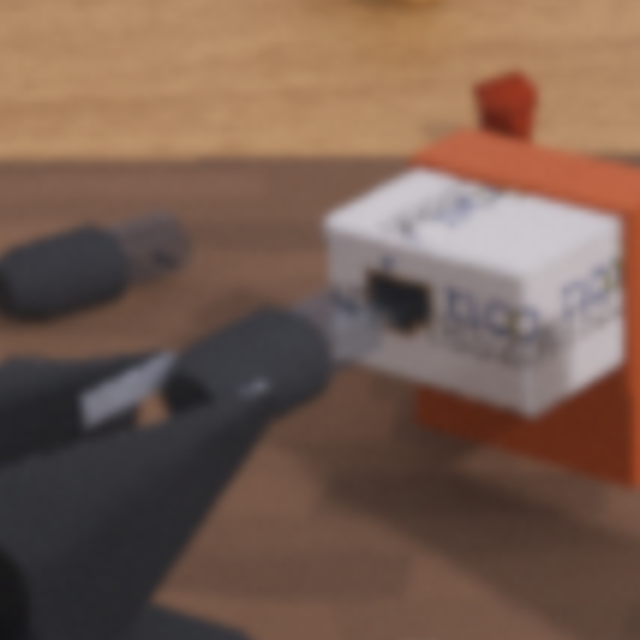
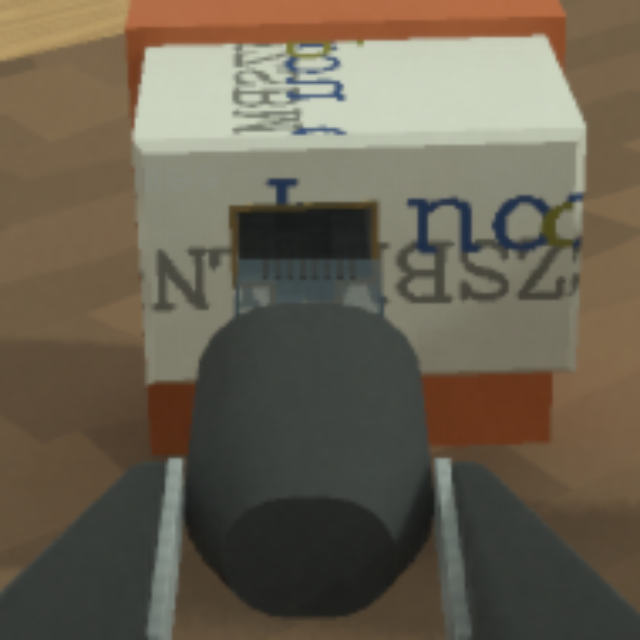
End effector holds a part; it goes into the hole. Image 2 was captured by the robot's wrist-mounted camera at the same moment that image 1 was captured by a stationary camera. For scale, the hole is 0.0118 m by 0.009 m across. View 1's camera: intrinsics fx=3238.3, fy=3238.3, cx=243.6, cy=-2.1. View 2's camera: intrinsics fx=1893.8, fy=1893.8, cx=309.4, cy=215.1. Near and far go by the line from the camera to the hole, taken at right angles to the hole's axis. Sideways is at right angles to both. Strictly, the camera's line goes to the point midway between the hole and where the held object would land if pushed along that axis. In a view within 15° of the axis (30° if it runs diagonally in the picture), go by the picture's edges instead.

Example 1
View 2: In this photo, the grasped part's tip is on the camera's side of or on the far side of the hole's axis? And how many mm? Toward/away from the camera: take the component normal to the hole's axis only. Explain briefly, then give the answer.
View 2: leading end at [309, 293], hole at [305, 245]
View 1: leading end at [354, 318], hole at [399, 298]
Let g be the gap along the axis, d the offset away from view 2's camera, and s the offset to the right in view 2
s ≈ 0.1 mm
In view 2 it looks 4.0 mm out along the axis: 0.42 g + 0.91 d = 4.0
In view 1 it looks 7.4 mm out along the axis: 0.69 g + 0.4 d - 0.61 s = 7.4
Solving: g = 11.3 mm, d = -0.8 mm
So: camera's side, 0.8 mm

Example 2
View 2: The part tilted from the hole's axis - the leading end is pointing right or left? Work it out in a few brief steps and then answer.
Leading end at [309, 293]
30 mm back along its center line: [308, 491]
If it were straight, that would be at [321, 490]
The difference has a component of 13.0 px left
At about 14.75 px/mm, that's 13.0 / 14.75 = 0.9 mm
Its rear end leans asin(0.9 / 30) = 2° that way, so its leading end points right
So: right
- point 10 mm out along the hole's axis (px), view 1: [360, 320]
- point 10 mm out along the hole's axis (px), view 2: [308, 295]
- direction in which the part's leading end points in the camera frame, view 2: [0.00, -0.41, 0.91]
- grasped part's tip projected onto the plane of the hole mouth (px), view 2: [305, 235]
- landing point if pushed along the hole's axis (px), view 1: [399, 293]
